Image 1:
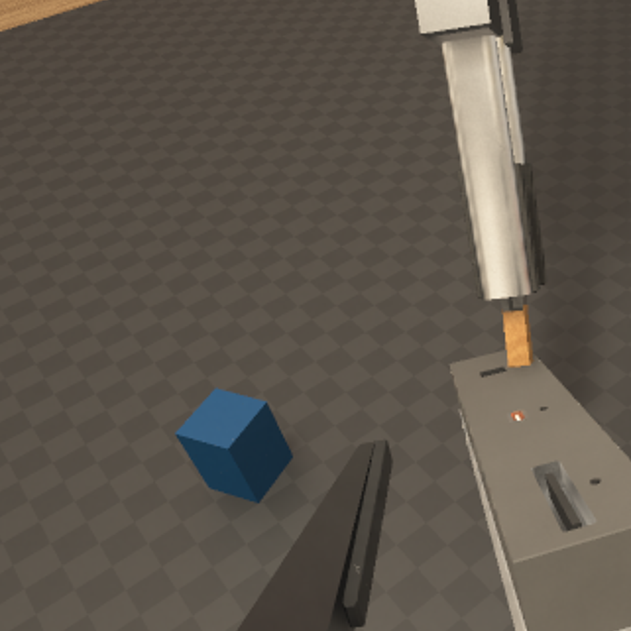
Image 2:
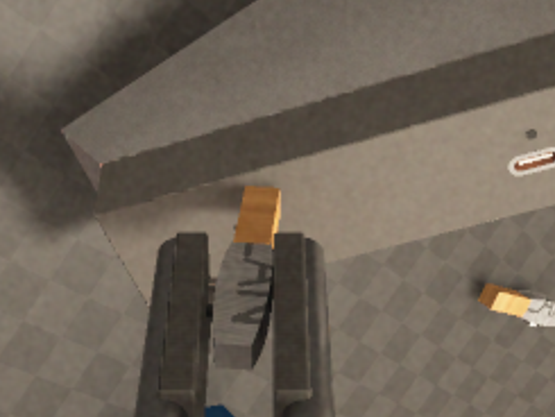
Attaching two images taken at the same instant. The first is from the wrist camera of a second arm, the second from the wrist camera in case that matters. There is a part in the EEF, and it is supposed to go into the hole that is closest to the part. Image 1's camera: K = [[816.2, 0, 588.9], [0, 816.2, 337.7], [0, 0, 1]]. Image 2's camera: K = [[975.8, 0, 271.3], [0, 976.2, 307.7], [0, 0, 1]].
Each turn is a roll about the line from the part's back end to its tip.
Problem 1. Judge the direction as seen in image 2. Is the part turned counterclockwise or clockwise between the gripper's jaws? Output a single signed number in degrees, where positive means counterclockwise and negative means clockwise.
0
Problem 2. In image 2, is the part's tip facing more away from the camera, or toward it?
away
